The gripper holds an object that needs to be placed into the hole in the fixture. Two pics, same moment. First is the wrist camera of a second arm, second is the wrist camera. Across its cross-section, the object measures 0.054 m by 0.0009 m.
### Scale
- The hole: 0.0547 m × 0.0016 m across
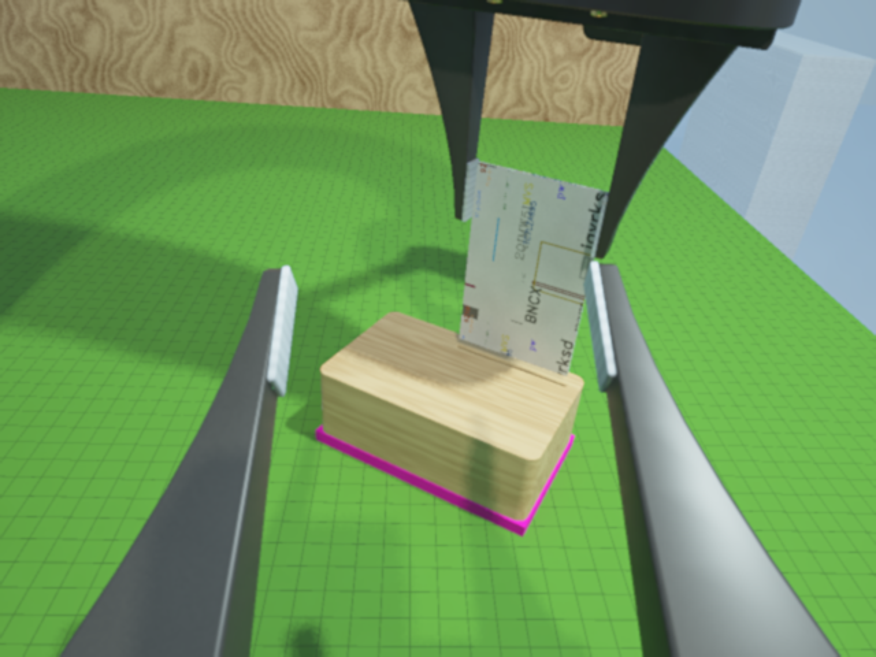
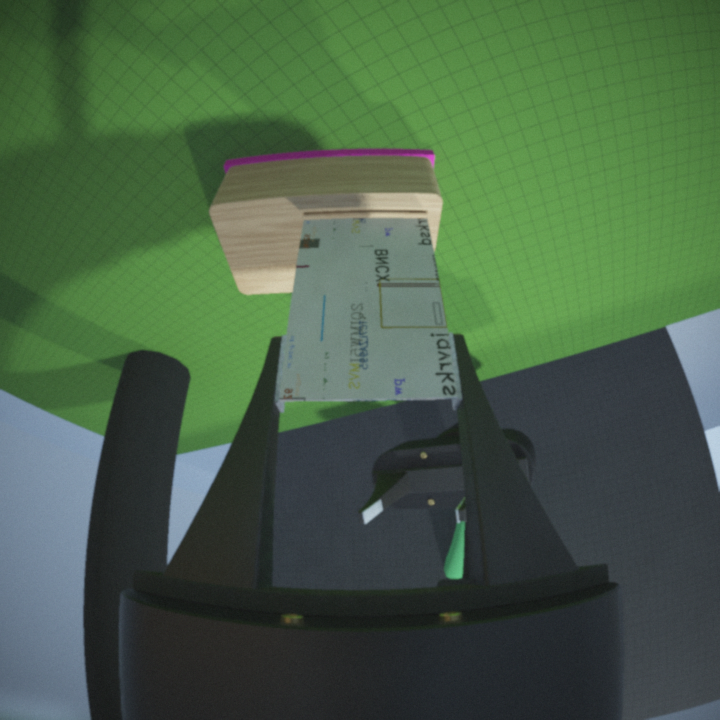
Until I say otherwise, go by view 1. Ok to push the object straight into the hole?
Yes. It's lined up and straight, so guide it straight in.
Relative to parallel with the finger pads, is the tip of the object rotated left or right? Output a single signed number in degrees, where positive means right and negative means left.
0
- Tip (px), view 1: (511, 356)
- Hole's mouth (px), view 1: (509, 364)
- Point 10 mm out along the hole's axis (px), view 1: (512, 347)
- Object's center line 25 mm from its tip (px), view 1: (519, 310)
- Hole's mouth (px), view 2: (364, 212)
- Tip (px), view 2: (365, 218)
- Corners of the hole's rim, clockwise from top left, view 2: (304, 213), (424, 211), (424, 213), (305, 215)
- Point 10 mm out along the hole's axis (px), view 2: (365, 225)
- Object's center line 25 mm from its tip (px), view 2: (366, 256)
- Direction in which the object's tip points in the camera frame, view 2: [-0.01, -0.87, 0.49]
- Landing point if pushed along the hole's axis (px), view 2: (365, 212)
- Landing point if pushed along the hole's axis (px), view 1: (510, 364)
